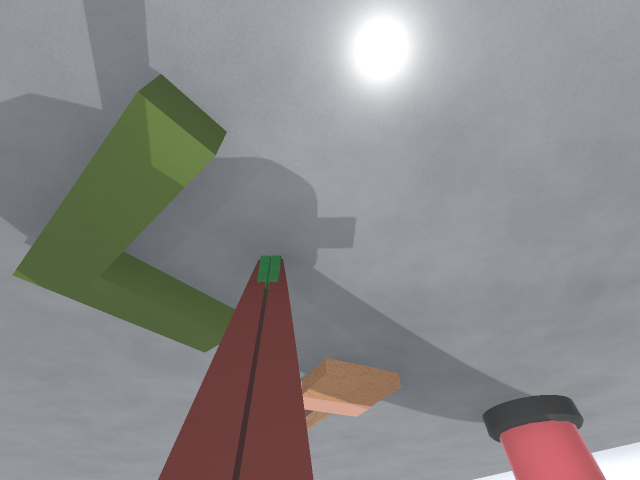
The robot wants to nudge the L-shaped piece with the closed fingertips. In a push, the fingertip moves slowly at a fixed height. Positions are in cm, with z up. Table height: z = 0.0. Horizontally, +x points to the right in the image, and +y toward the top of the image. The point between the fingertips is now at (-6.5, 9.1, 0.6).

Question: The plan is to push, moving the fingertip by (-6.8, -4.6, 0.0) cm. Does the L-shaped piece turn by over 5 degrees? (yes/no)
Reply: yes
